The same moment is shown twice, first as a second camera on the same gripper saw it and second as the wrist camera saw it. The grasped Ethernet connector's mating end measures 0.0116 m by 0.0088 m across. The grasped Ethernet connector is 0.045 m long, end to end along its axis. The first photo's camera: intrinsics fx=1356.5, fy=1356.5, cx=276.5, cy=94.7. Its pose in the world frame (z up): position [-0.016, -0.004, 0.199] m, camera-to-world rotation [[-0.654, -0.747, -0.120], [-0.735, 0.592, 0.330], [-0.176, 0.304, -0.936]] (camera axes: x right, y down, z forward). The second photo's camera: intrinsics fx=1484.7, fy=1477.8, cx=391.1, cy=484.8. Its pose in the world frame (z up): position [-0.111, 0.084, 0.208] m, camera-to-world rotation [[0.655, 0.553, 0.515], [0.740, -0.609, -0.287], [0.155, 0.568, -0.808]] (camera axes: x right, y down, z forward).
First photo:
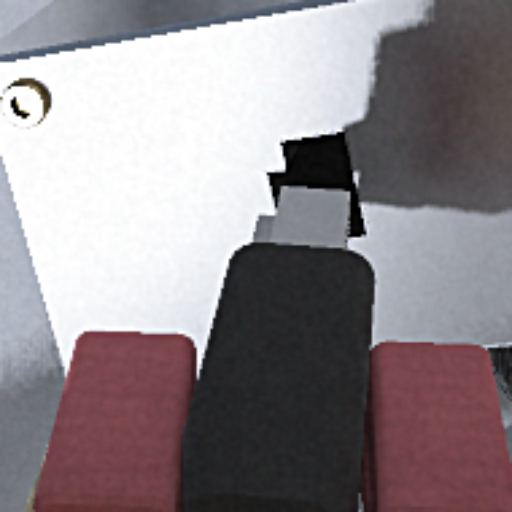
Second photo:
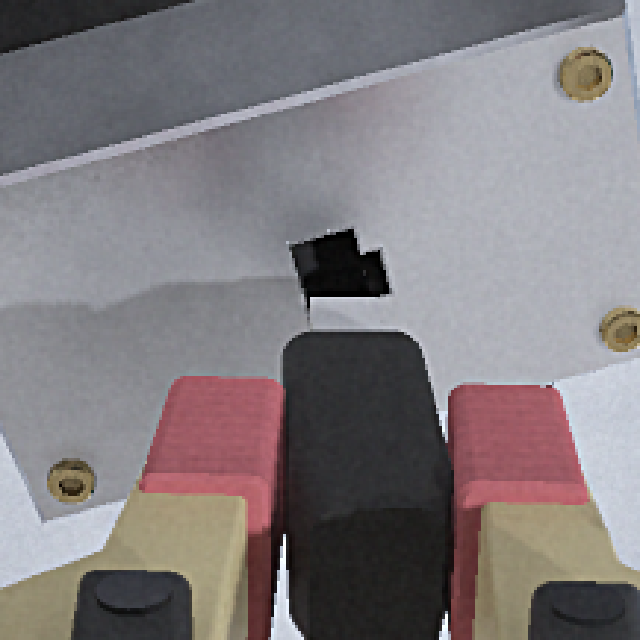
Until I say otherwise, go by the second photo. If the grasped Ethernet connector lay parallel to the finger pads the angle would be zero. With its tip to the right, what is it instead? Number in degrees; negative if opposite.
-5

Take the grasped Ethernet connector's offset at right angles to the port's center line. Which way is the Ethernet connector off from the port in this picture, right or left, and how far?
Left, 1.0 mm

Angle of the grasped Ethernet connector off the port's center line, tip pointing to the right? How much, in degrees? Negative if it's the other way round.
2

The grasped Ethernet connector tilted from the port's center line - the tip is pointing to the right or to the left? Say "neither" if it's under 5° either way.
neither

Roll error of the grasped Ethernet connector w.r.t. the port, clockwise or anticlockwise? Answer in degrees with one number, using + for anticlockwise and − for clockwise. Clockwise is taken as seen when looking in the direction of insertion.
-15

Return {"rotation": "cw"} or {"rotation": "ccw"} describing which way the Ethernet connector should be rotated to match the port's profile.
{"rotation": "ccw"}

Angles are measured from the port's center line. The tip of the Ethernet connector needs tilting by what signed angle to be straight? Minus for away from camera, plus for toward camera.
+7°
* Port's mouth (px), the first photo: (323, 188)
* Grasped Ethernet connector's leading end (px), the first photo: (313, 239)
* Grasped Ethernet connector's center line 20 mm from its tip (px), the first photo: (294, 359)
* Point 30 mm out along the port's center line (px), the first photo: (274, 315)
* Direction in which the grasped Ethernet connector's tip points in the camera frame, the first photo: [0.11, -0.41, 0.90]
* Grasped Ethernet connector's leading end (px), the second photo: (341, 349)
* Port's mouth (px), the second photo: (334, 285)
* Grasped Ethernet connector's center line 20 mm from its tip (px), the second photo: (354, 438)
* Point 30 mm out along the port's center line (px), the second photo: (375, 433)
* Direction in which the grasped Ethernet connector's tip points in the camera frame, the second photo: [-0.09, -0.48, 0.87]
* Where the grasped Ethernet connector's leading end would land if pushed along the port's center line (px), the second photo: (325, 287)
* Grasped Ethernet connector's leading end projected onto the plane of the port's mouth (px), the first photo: (333, 187)

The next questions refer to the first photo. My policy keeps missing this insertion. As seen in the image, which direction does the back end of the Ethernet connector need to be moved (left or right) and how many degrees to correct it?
Left, 6 degrees

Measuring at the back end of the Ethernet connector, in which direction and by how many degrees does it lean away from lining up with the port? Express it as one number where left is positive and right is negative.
-6°
